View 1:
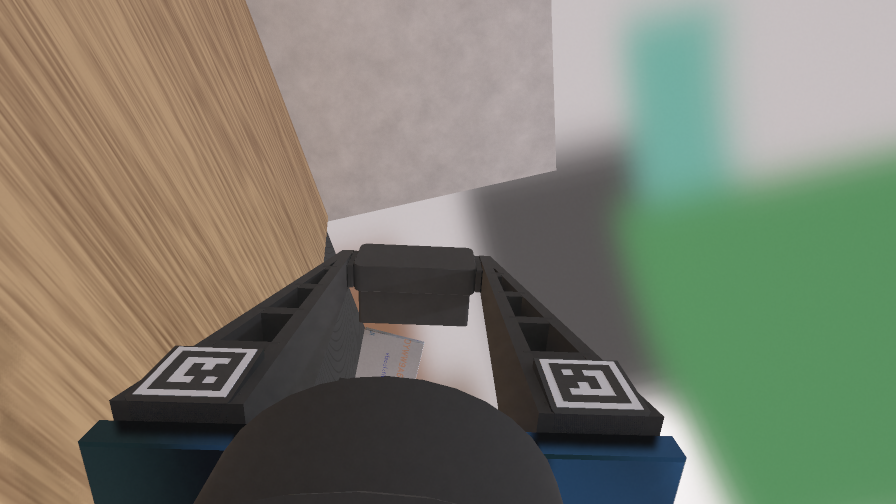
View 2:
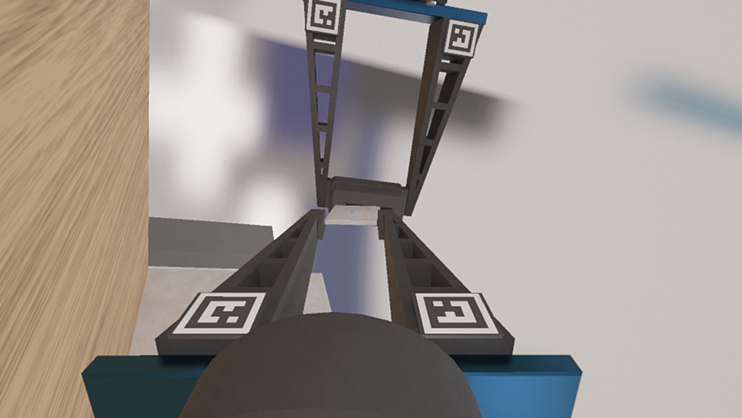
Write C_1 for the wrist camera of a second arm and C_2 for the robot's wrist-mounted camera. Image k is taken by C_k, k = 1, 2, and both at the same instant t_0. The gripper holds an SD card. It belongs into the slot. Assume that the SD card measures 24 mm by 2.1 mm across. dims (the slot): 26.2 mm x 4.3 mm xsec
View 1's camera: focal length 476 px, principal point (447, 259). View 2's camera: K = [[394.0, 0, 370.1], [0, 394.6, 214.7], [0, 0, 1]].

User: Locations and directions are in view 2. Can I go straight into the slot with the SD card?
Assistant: No. Tilt the SD card's back end 7 degrees to the right and 9 degrees away from the viewer, pivoting on its leading end. Roll it 7 degrees clockwise, as seen from its back end. Shift the SD card 6 mm to the right and 6 mm away from the viewer. Then push it straight in.
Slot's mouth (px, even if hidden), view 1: (414, 312)
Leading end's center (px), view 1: (394, 335)
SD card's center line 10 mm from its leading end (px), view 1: (390, 357)
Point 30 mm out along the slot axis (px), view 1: (412, 375)
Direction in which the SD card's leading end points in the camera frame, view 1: [0.22, -0.93, -0.28]
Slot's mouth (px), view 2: (368, 209)
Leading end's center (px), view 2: (357, 207)
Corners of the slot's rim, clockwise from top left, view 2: (345, 203), (391, 208), (390, 215), (344, 210)
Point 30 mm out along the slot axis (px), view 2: (373, 230)
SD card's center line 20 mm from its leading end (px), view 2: (353, 216)
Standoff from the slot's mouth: 9 mm
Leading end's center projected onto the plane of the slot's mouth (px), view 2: (356, 202)
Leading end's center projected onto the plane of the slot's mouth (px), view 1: (395, 316)
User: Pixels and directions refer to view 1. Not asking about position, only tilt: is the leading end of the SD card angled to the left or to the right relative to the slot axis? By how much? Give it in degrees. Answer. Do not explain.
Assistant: 10 degrees right
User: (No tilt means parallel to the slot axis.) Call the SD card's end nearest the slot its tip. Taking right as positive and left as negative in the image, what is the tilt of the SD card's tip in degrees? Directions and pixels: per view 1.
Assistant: 10°
